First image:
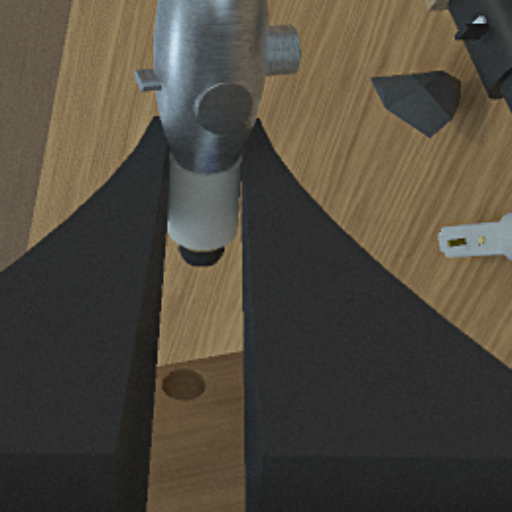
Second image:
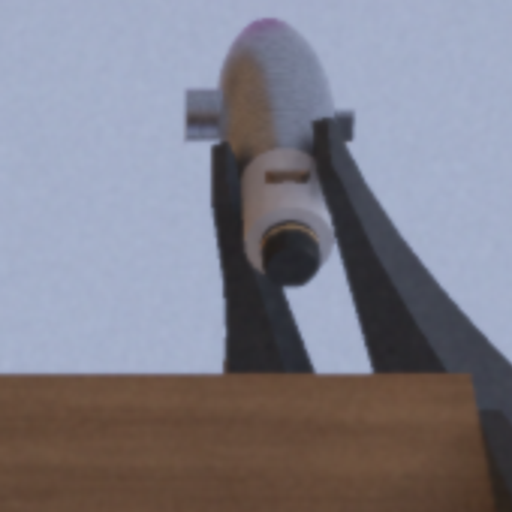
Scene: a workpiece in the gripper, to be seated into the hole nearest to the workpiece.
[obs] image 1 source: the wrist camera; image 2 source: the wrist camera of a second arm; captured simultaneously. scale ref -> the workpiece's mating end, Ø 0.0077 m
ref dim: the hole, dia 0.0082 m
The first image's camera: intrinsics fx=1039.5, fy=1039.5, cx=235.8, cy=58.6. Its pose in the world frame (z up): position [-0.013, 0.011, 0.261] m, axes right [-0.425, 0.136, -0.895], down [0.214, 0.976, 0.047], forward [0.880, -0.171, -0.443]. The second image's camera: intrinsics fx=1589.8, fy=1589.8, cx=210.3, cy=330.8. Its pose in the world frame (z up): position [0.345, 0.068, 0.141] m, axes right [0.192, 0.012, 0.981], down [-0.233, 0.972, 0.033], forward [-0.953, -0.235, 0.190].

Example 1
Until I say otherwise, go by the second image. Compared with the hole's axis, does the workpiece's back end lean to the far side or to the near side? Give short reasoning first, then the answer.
Tip at (292, 268)
50 mm back along its center line: (270, 72)
If it were straight, that would be at (279, 64)
The difference has a component of 7.4 px to the far side
At about 5.6 px/mm, that's 7.4 / 5.6 = 1.3 mm
Its back end leans asin(1.3 / 50) = 1° that way, so its tip points to the near side
Final answer: Far side
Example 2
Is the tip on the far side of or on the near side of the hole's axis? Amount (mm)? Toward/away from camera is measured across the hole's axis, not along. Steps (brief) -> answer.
Tip at (292, 268), hole at (321, 412)
Gap along the axis ≈ 30.0 mm
Pushed straight in, it lands at (302, 431)
Its miss has a component of 18.0 px to the far side
Scale that way ≈ 6.22 px/mm
Offset = 18.0 / 6.22 = 2.9 mm
Final answer: 2.9 mm to the far side
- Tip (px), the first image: (201, 255)
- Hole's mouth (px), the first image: (184, 383)
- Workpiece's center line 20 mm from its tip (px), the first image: (205, 154)
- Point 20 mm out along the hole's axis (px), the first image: (184, 294)
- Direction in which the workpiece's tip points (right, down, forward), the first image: [-0.05, 0.90, 0.43]
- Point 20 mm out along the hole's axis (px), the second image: (313, 299)
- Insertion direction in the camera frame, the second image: [0.00, 0.66, -0.75]
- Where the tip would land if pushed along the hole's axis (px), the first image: (199, 393)
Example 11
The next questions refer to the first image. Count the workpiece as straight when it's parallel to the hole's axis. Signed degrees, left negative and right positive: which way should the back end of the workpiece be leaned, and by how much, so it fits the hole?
-2°
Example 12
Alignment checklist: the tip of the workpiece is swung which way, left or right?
left
